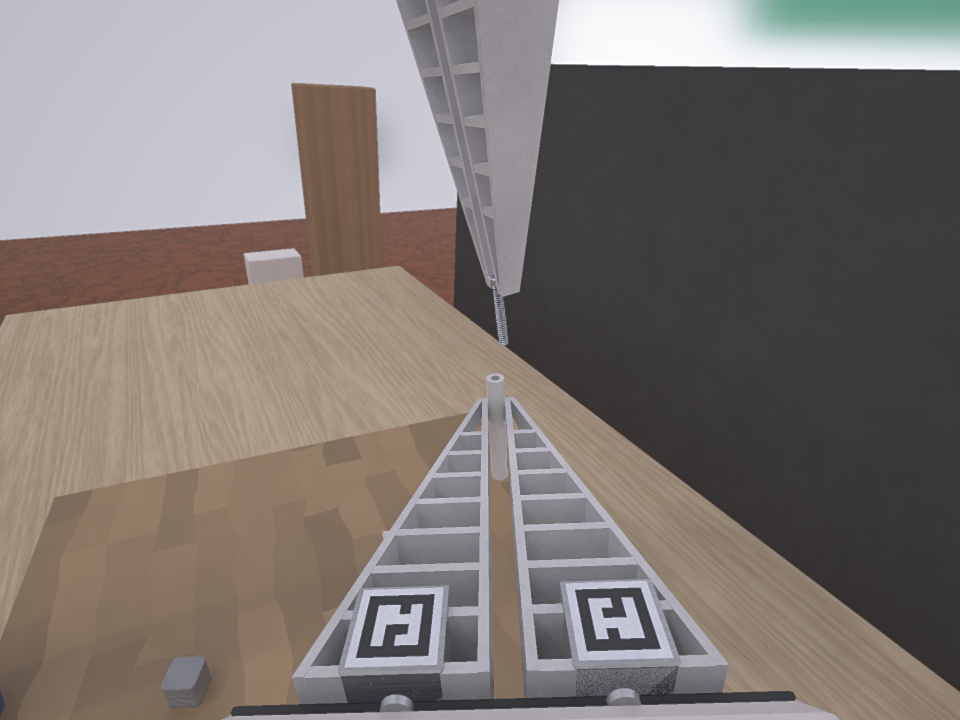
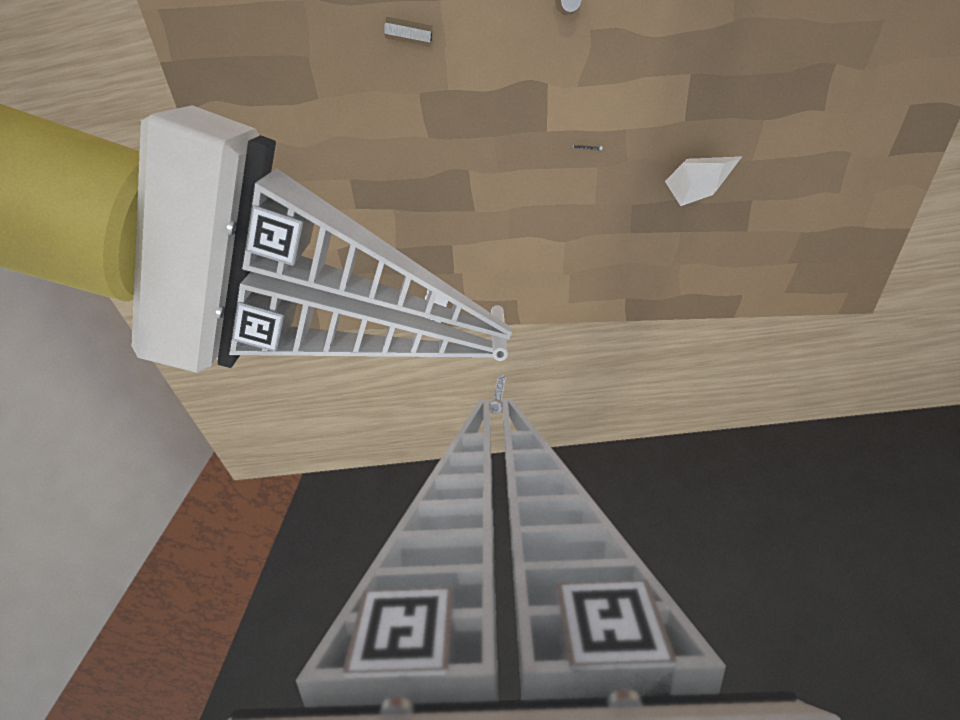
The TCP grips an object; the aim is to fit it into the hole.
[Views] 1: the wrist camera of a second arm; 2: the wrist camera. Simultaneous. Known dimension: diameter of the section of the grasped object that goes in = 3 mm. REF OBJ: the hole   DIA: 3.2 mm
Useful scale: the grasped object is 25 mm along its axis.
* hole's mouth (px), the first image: (495, 378)
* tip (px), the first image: (503, 343)
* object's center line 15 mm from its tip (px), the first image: (499, 304)
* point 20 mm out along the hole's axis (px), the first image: (492, 324)
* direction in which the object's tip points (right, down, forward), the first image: [0.12, 0.78, 0.61]
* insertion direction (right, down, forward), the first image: [0.05, 0.87, 0.48]
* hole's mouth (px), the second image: (500, 354)
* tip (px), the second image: (501, 378)
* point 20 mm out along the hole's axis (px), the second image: (502, 380)
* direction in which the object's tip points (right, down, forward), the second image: [0.12, -0.39, 0.91]
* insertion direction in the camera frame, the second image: [0.00, -0.50, 0.87]
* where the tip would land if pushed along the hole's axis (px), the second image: (500, 362)
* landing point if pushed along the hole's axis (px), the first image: (504, 375)

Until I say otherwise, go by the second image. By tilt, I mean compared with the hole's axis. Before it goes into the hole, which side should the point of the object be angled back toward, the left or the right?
It should be angled back toward the left.

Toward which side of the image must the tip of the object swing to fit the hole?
Left

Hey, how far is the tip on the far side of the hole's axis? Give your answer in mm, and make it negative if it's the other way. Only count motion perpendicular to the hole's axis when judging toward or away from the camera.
3.7

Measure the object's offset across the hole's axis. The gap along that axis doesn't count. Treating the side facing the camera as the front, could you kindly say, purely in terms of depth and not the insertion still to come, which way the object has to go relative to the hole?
Toward the front

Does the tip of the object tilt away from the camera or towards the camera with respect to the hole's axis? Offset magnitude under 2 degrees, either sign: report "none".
away

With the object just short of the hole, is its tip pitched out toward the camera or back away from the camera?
Back away from the camera

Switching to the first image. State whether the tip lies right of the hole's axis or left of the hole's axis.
right
